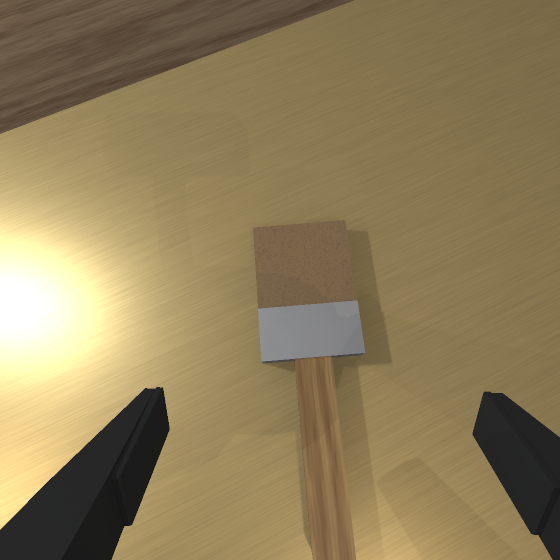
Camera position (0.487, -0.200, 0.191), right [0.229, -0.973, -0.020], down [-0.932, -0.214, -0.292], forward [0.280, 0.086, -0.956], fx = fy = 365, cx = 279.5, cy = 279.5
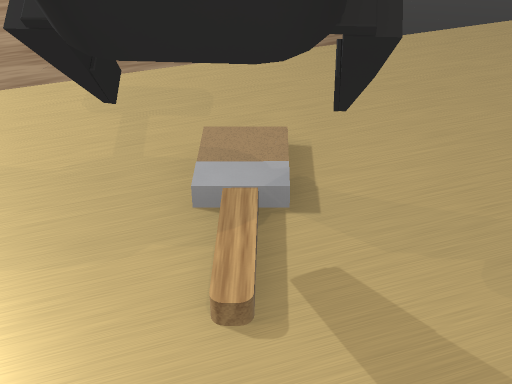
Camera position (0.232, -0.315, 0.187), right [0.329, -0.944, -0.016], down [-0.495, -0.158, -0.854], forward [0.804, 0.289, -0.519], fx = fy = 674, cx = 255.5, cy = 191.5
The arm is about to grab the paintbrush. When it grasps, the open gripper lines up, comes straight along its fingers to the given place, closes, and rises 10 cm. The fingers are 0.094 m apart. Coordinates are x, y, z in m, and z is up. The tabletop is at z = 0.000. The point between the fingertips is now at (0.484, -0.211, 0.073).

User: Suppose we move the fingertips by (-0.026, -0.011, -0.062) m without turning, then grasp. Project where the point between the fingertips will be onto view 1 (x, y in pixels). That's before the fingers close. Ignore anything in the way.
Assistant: (321, 469)

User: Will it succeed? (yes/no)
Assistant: yes

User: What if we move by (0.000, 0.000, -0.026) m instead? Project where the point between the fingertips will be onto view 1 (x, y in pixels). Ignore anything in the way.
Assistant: (314, 406)

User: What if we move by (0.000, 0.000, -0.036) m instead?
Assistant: (312, 405)

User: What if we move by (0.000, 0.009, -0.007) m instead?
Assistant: (290, 402)

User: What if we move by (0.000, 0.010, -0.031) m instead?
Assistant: (287, 399)

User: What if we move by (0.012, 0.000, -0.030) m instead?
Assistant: (319, 376)

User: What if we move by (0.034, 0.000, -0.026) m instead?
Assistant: (331, 319)

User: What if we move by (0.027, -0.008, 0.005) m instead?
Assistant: (365, 328)
